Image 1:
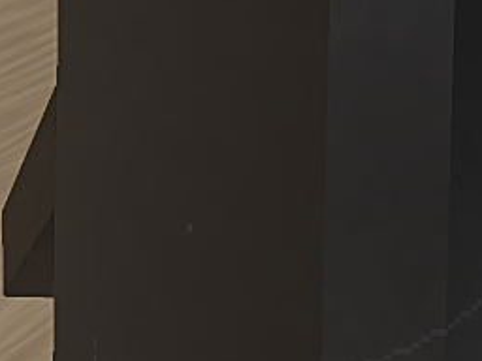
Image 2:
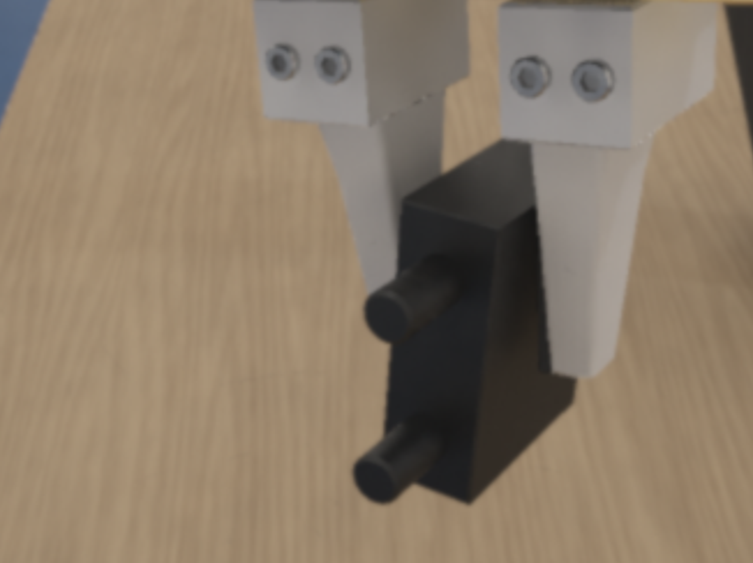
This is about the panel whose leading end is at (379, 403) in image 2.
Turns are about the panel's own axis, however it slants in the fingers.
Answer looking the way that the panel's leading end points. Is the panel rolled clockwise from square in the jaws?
no
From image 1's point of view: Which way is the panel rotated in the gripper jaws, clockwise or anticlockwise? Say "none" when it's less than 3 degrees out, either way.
anticlockwise
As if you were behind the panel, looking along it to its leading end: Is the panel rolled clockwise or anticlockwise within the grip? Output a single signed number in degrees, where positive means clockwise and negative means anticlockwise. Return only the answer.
-8.6
